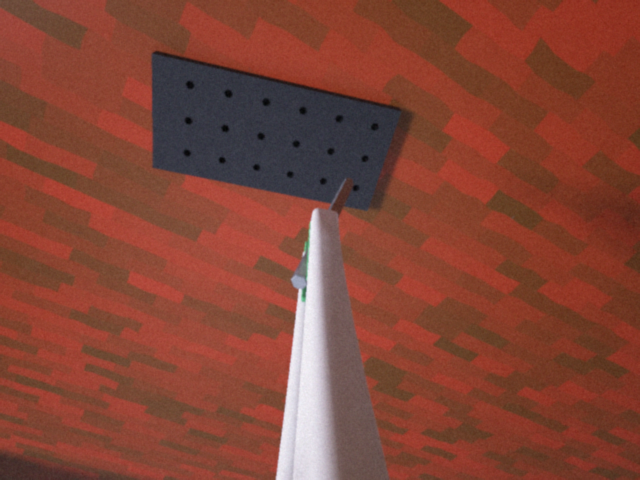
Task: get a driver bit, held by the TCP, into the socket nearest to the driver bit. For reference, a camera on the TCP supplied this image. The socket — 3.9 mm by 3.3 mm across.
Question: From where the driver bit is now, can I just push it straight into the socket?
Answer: No. Tilt the driver bit's rear end 10° right and 10° farther from the camera, pivoting on its tip. Shift the driver bit 2 mm left and 2 mm closer to the camera. Then guide it straight in.

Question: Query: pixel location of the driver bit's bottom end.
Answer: (348, 182)

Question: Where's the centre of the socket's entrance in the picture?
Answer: (339, 118)

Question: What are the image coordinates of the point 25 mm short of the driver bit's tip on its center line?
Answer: (335, 210)

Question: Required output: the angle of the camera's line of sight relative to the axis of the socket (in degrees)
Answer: 19

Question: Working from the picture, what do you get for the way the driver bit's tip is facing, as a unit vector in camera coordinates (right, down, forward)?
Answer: [0.21, -0.43, 0.88]

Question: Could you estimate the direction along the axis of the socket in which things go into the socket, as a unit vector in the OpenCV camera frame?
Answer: [0.01, -0.58, 0.82]

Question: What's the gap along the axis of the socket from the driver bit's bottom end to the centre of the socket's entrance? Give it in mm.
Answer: 58 mm

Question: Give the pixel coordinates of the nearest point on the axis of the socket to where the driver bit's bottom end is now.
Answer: (343, 178)

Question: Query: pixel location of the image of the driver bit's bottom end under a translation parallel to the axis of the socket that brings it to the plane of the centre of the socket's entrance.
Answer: (343, 122)
